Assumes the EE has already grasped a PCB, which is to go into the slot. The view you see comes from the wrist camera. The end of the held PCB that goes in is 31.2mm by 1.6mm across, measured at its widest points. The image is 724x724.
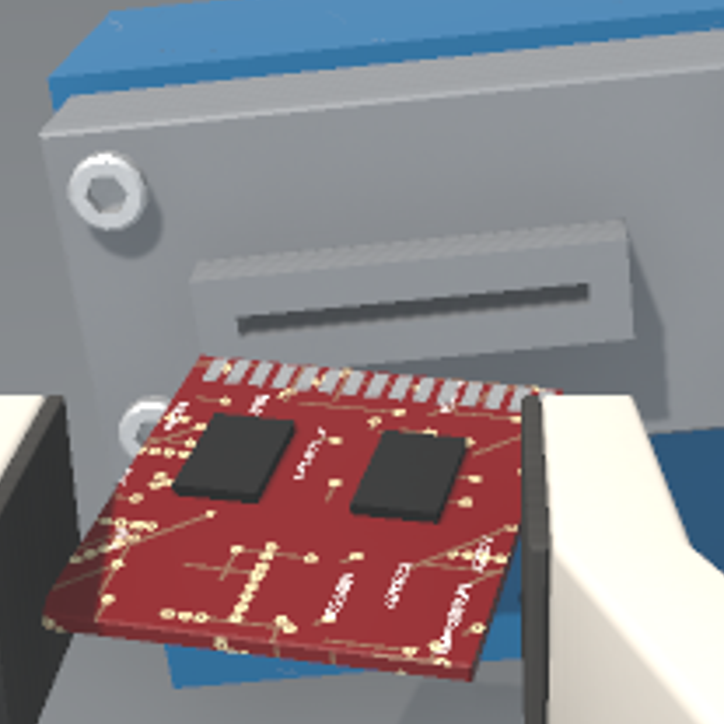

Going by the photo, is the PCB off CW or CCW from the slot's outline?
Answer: It's off 6° CW.
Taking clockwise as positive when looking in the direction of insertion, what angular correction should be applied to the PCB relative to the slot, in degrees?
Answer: -6°
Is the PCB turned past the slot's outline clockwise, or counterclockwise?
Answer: clockwise
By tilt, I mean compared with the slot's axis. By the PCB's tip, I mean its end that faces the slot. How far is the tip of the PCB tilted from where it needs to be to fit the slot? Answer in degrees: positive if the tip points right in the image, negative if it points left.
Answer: +10°
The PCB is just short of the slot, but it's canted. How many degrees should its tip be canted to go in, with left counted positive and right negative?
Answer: +10°
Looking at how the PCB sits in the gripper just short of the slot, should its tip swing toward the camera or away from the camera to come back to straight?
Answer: Its tip should swing 12° away from the camera.
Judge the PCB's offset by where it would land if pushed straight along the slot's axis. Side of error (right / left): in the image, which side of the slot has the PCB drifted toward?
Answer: Left
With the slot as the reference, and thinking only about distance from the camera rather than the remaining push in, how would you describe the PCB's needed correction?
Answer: Closer to the camera
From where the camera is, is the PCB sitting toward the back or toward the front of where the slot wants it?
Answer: back
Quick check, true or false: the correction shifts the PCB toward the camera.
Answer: True
